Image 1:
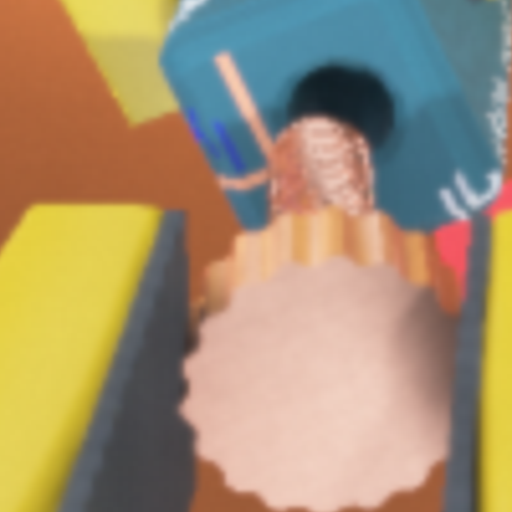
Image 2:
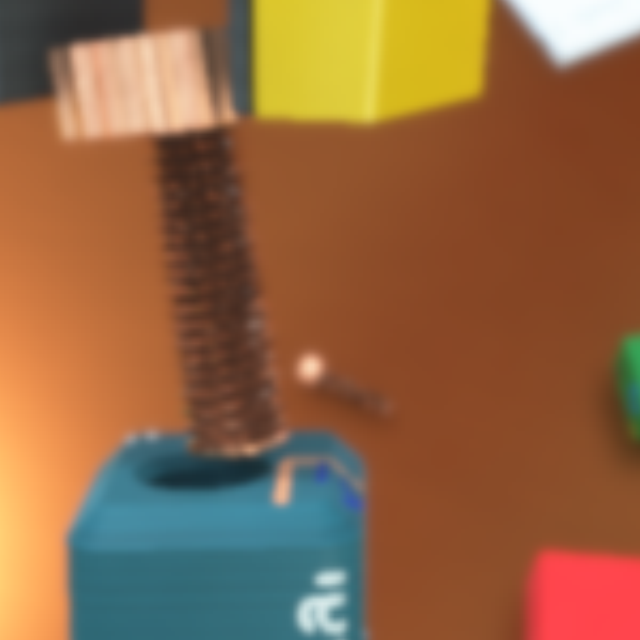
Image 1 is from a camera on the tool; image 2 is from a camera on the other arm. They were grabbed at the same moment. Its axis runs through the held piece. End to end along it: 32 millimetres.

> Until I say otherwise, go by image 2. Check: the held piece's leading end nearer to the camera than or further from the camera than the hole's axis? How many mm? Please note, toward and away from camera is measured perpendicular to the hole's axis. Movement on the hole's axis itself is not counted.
1.9 mm further

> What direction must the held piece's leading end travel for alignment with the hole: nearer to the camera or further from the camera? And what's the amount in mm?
1.9 mm nearer

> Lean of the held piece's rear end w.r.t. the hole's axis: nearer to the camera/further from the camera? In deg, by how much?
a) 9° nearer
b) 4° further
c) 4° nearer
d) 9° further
b

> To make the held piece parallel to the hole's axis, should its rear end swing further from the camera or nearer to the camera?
nearer

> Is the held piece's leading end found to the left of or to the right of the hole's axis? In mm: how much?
2.8 mm right

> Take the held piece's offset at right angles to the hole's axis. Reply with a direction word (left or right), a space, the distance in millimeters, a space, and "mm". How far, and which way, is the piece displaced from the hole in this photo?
right 2.8 mm

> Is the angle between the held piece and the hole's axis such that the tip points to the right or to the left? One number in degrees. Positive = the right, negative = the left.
7

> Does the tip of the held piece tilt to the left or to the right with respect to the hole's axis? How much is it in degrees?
7° right
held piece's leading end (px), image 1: (318, 160)
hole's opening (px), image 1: (339, 118)
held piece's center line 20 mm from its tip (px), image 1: (326, 295)
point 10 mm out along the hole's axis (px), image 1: (326, 180)
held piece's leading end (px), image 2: (239, 445)
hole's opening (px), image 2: (202, 470)
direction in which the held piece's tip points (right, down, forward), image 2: [0.13, 0.98, 0.13]
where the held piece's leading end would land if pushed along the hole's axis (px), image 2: (239, 461)
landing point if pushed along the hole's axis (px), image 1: (320, 152)

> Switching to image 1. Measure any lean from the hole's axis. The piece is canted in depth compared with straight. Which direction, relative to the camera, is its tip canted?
Away from the camera

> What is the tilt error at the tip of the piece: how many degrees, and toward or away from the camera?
2° away from the camera
